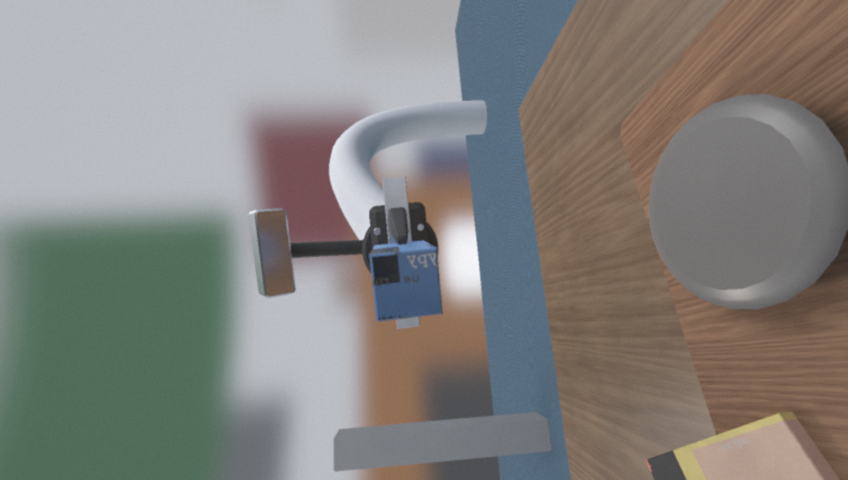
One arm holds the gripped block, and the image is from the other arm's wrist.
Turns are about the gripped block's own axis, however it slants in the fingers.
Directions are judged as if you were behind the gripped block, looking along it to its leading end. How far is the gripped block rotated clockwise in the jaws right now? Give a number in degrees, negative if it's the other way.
0
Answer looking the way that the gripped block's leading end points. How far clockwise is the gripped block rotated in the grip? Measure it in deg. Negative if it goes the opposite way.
0
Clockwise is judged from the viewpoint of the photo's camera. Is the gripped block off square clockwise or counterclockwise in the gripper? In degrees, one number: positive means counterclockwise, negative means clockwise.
0
